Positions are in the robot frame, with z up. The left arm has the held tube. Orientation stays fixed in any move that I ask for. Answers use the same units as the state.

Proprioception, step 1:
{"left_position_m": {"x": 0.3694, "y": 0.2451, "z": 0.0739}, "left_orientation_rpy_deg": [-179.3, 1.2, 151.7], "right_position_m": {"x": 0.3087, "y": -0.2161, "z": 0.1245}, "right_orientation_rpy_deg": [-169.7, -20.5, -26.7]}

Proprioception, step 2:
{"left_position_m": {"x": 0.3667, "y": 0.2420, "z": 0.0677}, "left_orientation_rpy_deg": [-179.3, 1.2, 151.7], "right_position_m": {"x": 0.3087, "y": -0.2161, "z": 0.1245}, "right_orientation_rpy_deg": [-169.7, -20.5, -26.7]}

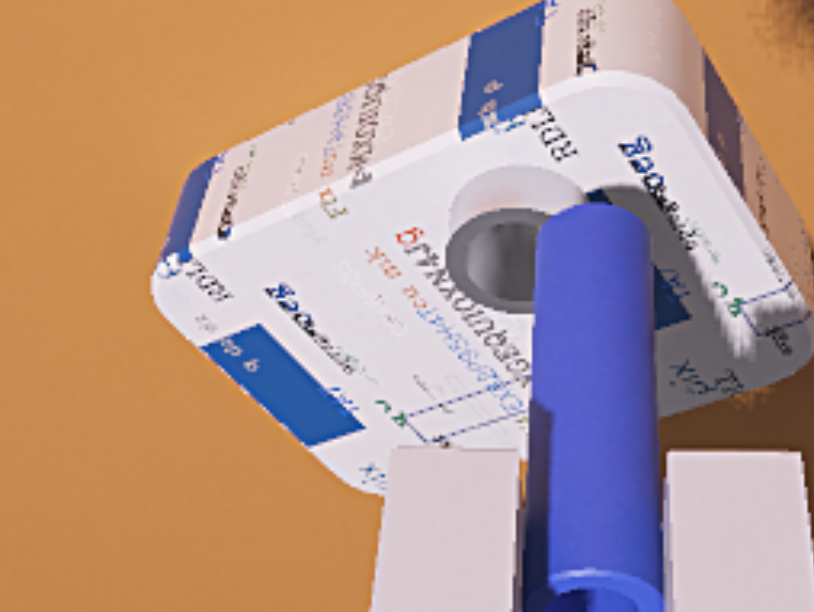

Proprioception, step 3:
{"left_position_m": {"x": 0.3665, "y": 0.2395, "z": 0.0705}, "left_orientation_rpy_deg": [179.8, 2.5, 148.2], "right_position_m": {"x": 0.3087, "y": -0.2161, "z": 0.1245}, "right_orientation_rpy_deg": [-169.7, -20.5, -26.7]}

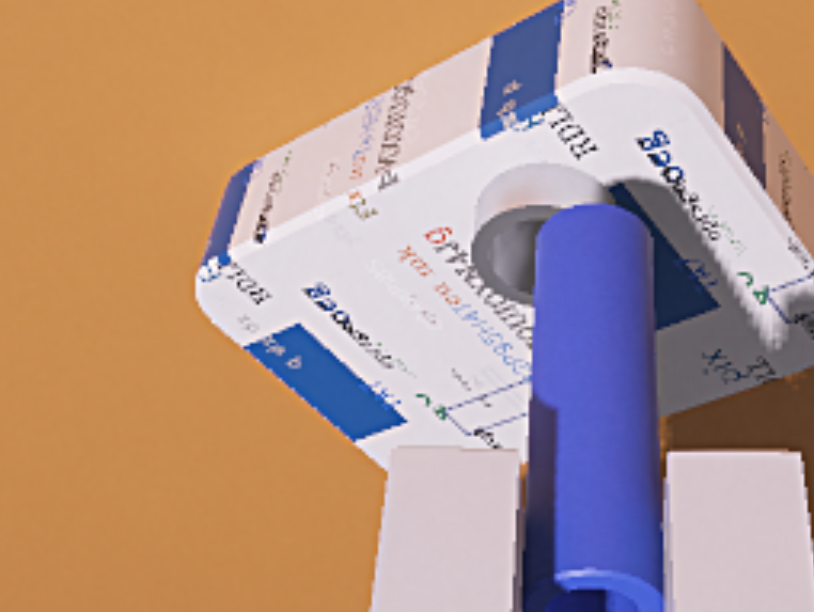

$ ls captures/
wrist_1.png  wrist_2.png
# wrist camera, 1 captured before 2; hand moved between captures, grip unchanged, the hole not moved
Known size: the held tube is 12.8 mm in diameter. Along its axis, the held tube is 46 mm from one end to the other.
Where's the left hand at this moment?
{"x": 0.3665, "y": 0.2395, "z": 0.0705}

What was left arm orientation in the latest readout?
[179.8, 2.5, 148.2]

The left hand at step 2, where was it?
{"x": 0.3667, "y": 0.2420, "z": 0.0677}

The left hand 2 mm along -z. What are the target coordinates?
{"x": 0.3665, "y": 0.2395, "z": 0.0685}
